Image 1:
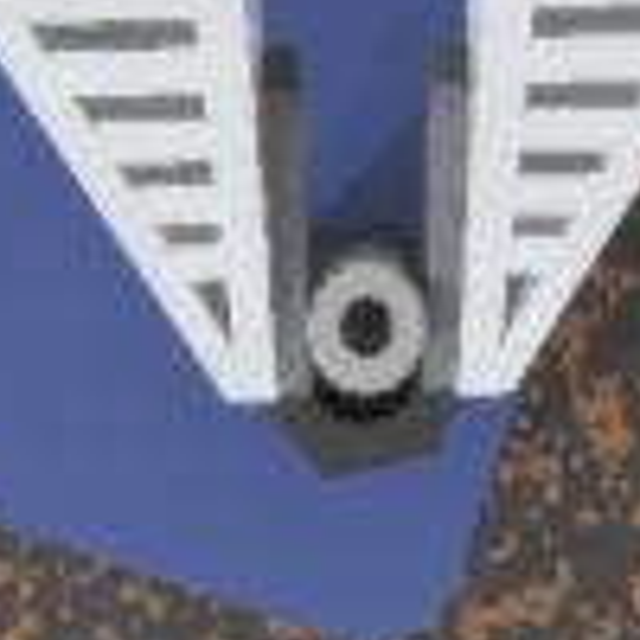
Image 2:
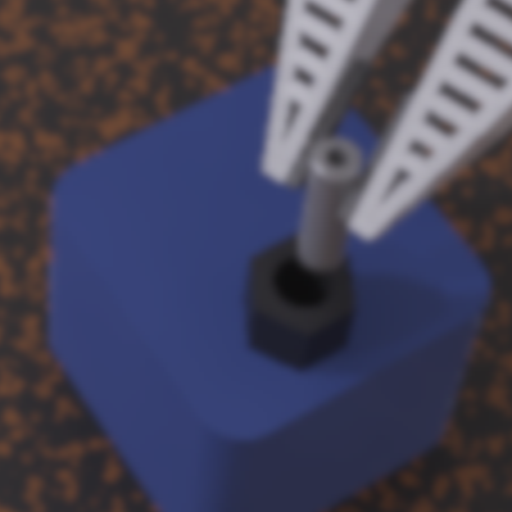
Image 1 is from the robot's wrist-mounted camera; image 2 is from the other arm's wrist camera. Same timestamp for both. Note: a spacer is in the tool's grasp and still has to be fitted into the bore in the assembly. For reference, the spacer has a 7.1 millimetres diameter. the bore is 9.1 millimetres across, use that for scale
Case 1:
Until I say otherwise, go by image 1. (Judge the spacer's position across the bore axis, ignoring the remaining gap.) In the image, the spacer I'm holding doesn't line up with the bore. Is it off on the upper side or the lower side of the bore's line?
upper
